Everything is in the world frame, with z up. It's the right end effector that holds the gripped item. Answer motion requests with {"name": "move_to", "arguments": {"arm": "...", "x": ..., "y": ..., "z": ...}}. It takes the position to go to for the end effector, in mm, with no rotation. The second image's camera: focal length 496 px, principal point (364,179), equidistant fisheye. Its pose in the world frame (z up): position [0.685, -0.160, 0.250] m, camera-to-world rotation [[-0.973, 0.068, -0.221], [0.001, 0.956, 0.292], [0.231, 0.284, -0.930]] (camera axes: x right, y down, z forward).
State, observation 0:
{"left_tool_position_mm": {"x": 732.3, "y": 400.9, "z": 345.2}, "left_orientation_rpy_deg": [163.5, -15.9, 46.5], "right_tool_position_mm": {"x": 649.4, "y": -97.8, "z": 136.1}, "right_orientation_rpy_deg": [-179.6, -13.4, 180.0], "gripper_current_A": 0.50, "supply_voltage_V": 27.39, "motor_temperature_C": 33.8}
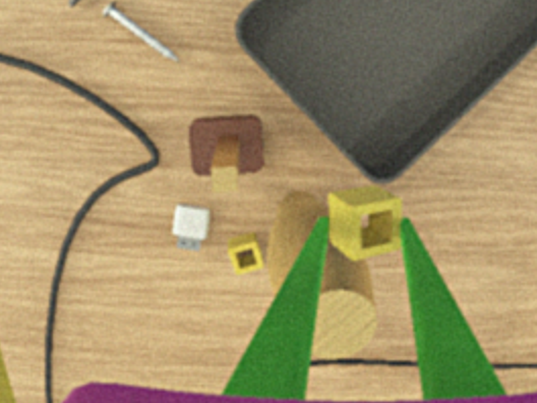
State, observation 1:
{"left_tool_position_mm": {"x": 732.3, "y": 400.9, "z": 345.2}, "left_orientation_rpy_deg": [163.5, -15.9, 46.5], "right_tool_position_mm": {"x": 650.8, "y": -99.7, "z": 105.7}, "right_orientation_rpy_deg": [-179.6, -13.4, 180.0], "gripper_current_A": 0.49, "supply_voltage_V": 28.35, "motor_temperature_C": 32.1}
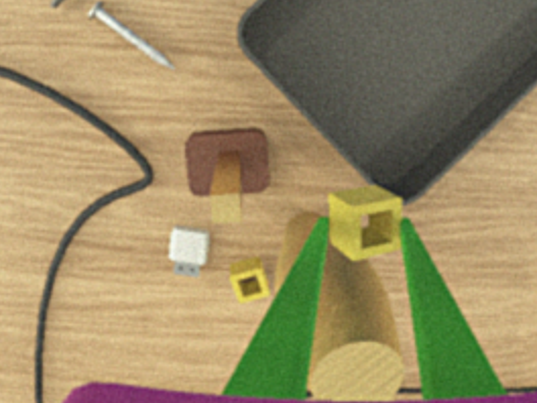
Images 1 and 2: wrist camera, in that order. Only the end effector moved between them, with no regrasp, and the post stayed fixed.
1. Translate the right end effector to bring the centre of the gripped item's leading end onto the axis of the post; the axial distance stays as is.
{"name": "move_to", "arguments": {"arm": "right", "x": 693.4, "y": -97.1, "z": 105.7}}
